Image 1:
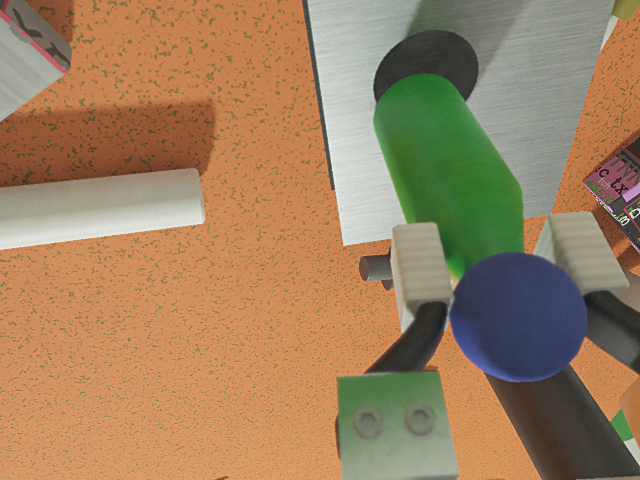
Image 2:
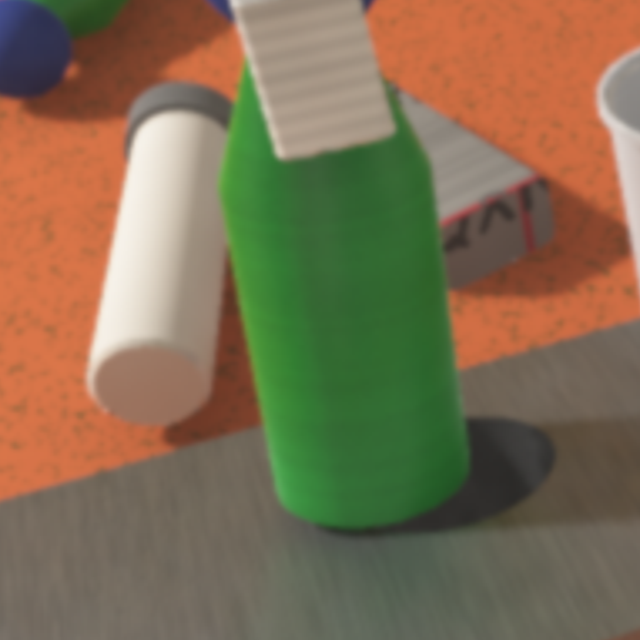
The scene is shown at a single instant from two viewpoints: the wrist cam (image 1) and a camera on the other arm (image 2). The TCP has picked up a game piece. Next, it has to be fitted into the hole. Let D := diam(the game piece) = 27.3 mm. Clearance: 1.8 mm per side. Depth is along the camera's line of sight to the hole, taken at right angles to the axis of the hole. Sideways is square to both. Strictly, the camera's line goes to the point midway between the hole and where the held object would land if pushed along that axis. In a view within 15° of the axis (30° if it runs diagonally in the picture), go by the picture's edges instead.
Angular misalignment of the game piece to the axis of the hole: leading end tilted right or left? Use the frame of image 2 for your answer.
left
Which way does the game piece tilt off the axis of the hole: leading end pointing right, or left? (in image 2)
left
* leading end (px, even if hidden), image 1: (416, 115)
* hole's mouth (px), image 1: (425, 81)
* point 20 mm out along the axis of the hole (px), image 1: (442, 121)
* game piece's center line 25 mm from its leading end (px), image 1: (439, 160)
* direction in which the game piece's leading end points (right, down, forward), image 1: [-0.10, -0.67, 0.74]
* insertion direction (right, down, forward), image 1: [-0.08, -0.74, 0.67]
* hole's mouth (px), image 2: (450, 471)
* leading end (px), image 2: (375, 476)
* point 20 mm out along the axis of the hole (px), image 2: (420, 353)
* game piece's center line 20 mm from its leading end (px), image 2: (355, 356)
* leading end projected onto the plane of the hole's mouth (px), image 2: (377, 484)
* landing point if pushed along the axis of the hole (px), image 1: (415, 113)
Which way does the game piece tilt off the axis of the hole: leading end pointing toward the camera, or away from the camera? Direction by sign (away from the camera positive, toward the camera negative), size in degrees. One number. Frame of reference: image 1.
4.4
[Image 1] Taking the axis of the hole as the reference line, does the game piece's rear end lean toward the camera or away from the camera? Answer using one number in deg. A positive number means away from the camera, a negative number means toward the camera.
-4.4
